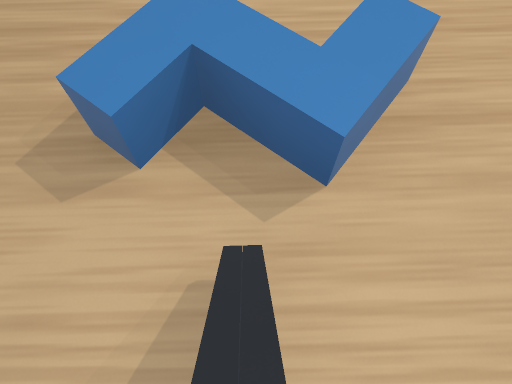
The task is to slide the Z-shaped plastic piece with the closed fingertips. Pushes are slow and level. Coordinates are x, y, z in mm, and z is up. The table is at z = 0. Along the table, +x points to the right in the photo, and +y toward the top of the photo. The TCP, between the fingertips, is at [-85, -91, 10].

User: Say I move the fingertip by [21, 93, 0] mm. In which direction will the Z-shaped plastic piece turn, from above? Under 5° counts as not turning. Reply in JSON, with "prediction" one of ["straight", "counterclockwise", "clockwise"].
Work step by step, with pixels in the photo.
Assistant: The push goes from [243, 264] to [299, 40].
In the photo, it goes mostly up.
The center of mass is at [256, 79]. Projected to the push's height, it's at [256, 90].
The push's line passes right of the center of mass.
Pushing up, right of the center of mass, turns it counterclockwise.
Answer: {"prediction": "counterclockwise"}

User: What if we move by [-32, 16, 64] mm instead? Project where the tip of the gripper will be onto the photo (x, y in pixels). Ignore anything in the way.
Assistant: [54, 87]
